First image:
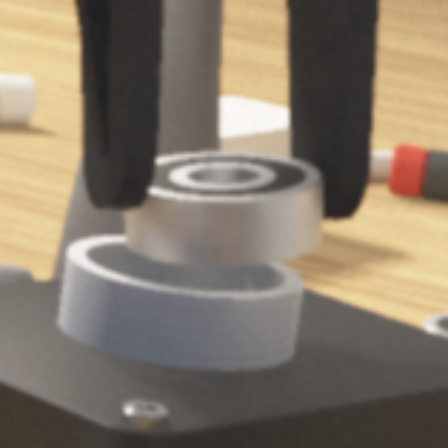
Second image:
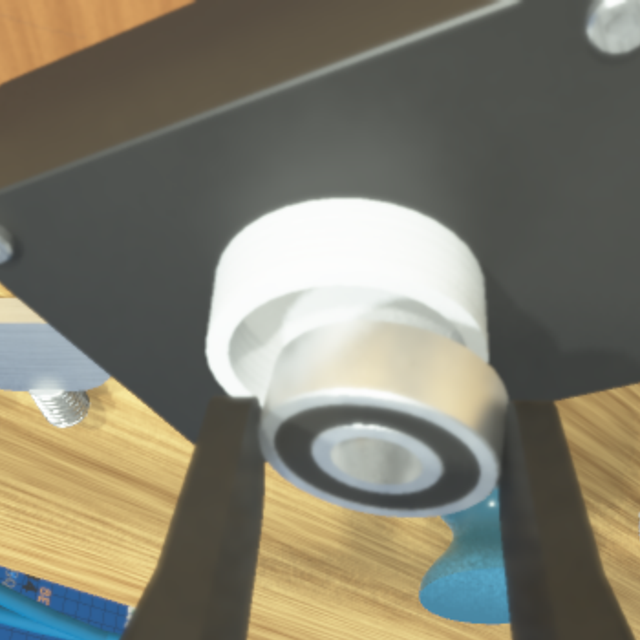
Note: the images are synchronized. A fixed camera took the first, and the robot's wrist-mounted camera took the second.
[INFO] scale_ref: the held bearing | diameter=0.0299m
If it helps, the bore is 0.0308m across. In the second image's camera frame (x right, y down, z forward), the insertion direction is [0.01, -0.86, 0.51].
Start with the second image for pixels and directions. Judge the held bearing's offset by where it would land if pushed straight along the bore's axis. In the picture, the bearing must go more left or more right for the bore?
More left
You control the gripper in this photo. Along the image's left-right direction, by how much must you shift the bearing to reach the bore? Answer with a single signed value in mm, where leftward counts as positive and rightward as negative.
+5.4 mm
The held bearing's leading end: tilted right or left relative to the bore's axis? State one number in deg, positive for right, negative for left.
9
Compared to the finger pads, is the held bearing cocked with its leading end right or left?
Right
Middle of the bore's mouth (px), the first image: (185, 265)
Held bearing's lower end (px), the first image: (223, 238)
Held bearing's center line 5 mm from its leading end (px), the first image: (223, 206)
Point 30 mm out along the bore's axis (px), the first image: (212, 71)
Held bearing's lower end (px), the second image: (389, 394)
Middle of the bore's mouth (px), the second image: (348, 362)
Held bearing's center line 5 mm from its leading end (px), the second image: (383, 428)
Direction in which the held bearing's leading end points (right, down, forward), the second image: [0.17, -0.85, 0.50]
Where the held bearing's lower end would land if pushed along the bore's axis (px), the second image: (390, 365)
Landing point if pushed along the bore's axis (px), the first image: (219, 267)
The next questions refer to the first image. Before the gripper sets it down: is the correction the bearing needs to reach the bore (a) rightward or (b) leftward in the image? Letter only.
b
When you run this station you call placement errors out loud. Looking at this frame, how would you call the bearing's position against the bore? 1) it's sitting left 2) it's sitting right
2
